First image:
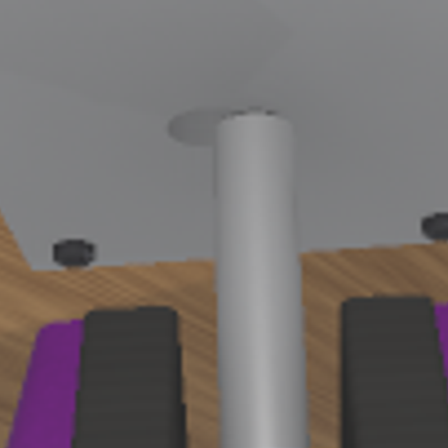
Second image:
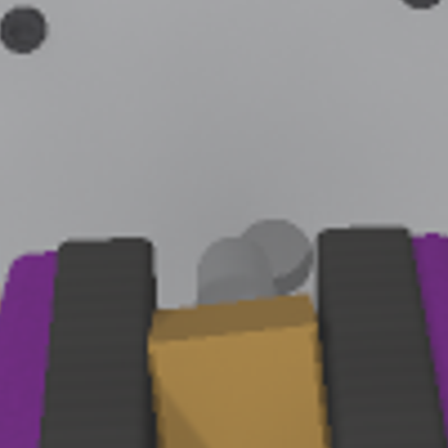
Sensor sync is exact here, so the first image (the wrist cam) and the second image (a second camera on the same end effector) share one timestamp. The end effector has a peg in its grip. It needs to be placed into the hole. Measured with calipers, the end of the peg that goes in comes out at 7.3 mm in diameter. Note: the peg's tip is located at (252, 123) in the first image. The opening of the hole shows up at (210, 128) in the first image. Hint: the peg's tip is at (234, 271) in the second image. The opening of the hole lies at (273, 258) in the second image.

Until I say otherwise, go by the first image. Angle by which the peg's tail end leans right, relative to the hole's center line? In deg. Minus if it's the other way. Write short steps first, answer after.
Tip at (252, 123)
20 mm back along its center line: (260, 339)
If it were straight, that would be at (261, 337)
The difference has a component of 0.7 px left
At about 11.97 px/mm, that's 0.7 / 11.97 = 0.1 mm
Its tail end leans asin(0.1 / 20) = 0° that way
Answer: 0
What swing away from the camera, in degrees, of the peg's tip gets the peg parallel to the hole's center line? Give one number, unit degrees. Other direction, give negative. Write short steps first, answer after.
If it were straight, the peg would be seen about 63° from end-on
It's seen about 64° from end-on
Its tail end leans 64 - 63 = 1° away from the camera, so its tip points toward the camera
Answer: 1
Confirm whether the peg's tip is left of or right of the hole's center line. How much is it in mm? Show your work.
Tip at (252, 123), hole at (210, 128)
Gap along the axis ≈ 0.2 mm
Pushed straight in, it lands at (252, 120)
Its miss has a component of 42.5 px right
Scale that way ≈ 11.07 px/mm
Offset = 42.5 / 11.07 = 3.8 mm
Answer: right, 3.8 mm
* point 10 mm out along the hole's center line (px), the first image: (212, 230)
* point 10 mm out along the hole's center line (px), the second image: (277, 289)
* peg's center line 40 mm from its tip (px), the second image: (241, 419)
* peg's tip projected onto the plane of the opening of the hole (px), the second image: (234, 270)
